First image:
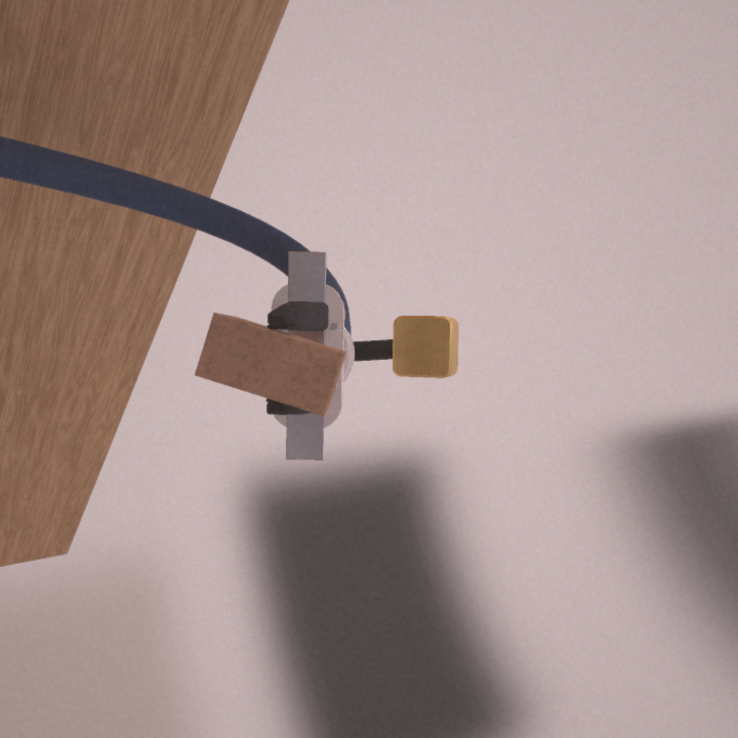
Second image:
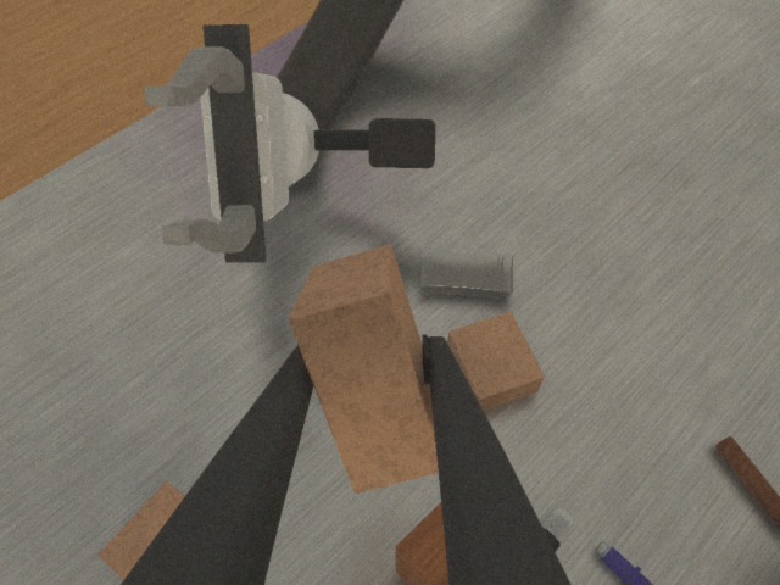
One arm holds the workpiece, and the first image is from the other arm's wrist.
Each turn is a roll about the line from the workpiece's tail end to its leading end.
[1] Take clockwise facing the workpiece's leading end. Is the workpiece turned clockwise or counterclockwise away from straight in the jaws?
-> Clockwise

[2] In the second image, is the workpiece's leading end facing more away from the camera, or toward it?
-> Away

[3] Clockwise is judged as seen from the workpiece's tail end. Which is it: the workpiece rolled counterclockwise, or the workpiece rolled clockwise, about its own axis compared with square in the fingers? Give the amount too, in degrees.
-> Counterclockwise, 16.6°

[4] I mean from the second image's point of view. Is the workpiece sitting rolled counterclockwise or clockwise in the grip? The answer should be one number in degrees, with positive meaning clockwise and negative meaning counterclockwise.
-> -16.6
